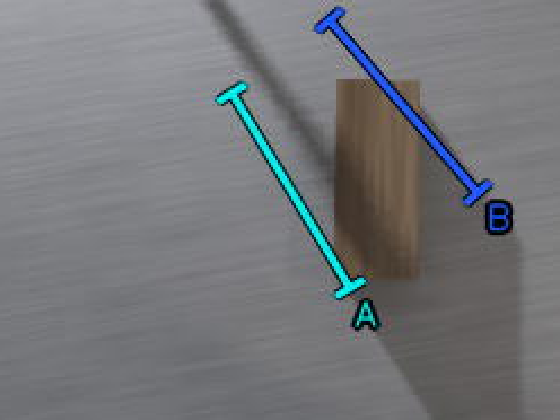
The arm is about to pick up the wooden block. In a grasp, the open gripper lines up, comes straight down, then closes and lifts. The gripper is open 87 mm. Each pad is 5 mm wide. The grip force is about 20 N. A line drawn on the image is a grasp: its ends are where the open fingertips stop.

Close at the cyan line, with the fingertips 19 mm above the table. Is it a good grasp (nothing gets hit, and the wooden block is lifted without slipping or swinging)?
No.
